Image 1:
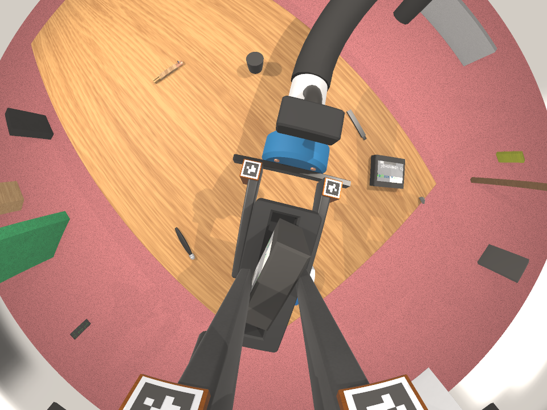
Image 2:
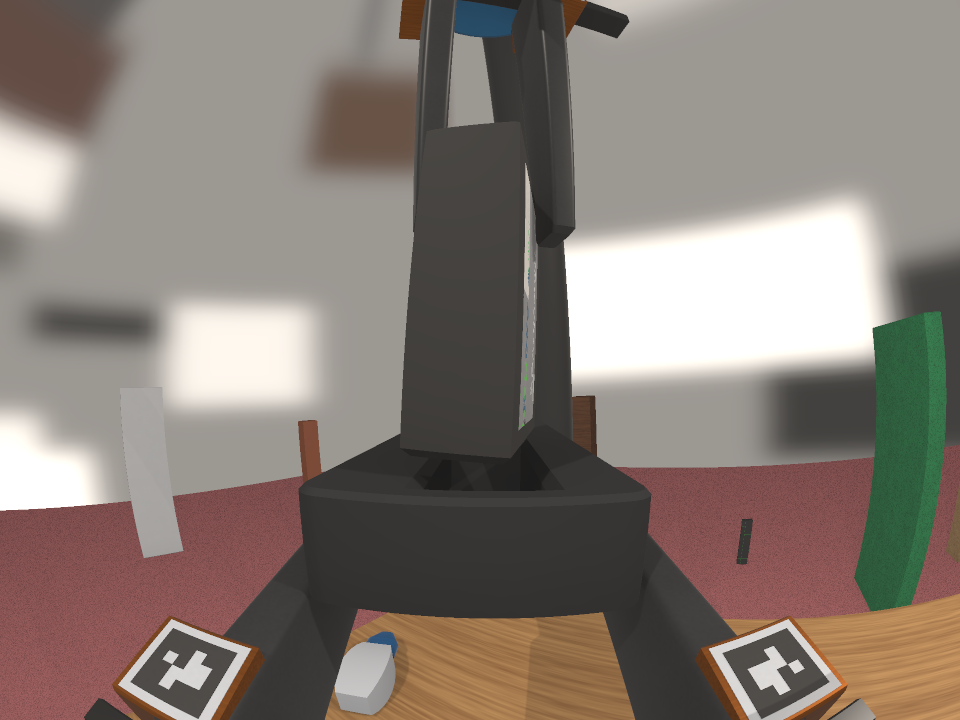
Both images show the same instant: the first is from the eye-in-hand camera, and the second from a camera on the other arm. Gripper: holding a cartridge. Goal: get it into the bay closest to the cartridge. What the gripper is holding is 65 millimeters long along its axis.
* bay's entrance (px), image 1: (276, 247)
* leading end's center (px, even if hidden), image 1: (276, 252)
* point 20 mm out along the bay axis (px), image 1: (277, 256)
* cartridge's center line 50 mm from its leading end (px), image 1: (273, 280)
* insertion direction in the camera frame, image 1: [0.01, -0.13, 0.99]
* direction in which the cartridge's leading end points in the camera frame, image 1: [0.05, -0.13, 0.99]
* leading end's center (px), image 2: (484, 441)
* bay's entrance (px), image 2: (485, 456)
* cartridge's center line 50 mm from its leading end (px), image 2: (493, 236)
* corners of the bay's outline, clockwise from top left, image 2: (451, 439), (520, 439), (550, 487), (417, 486)
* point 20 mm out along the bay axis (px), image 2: (485, 368)
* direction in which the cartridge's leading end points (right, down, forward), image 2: [-0.05, 1.00, -0.07]
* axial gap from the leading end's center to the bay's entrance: 3.0 mm
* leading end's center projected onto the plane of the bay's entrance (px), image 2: (484, 454)
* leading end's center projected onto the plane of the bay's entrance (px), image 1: (276, 251)
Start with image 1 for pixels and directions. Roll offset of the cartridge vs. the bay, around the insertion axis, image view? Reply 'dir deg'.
cw 11
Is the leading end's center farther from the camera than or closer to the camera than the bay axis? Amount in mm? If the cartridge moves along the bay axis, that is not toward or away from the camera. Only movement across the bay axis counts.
farther, 2.7 mm
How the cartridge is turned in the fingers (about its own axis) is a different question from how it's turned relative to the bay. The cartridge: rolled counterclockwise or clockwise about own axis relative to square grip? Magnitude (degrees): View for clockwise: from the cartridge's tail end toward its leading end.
clockwise, 25°
